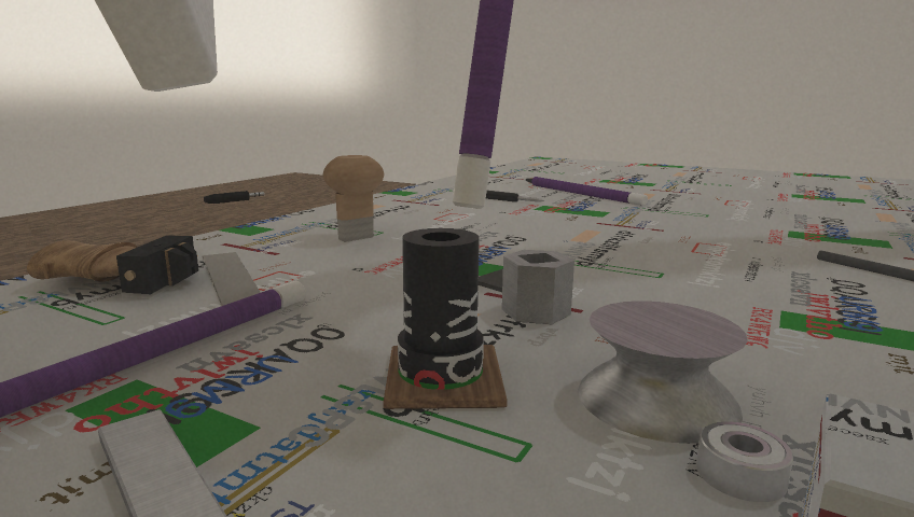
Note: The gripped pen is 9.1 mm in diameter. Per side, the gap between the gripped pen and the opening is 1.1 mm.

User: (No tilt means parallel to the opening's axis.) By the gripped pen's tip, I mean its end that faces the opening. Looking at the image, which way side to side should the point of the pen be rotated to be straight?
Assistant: Right
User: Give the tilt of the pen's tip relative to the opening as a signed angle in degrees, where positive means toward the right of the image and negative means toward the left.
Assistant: -7.4°
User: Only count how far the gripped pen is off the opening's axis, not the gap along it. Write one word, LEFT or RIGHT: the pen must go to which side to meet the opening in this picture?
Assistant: LEFT
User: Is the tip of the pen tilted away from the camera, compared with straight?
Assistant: No
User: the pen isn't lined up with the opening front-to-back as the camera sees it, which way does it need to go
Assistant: back, away from the camera
